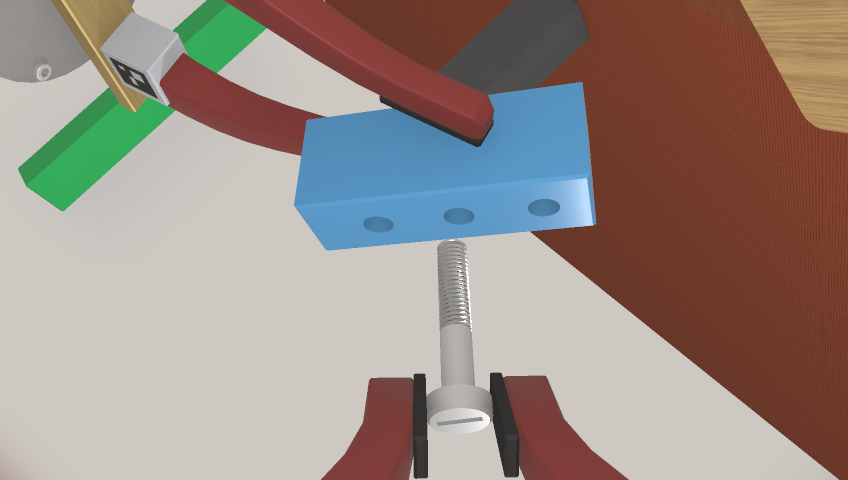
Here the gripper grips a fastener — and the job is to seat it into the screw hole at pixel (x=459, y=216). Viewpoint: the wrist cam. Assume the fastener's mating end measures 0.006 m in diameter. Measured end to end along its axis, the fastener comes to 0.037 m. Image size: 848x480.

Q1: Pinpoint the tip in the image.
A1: (451, 247)
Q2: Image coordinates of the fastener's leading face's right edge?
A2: (466, 246)
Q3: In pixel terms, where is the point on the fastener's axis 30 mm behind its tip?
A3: (458, 385)
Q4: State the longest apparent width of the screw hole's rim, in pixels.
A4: 31 px
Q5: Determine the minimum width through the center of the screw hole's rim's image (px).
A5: 17 px
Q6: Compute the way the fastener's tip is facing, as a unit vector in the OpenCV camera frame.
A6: [-0.01, -0.79, 0.61]
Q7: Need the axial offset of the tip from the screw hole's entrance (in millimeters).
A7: 12 mm
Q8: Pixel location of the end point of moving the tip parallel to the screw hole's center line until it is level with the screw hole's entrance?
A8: (453, 198)
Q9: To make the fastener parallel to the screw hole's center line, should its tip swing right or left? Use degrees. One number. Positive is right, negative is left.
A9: 3
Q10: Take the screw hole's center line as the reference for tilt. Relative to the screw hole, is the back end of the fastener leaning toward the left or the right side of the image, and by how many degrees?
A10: Toward the right side, 3 degrees
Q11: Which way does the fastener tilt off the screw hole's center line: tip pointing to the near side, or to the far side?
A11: Far side
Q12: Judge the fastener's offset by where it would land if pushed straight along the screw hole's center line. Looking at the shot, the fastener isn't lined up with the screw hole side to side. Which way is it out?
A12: Left
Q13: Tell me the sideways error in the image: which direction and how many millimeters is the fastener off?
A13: Left, 1 mm
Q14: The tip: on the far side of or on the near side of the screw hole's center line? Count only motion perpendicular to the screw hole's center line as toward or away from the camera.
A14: Near side
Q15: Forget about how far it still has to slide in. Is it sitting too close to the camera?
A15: Yes
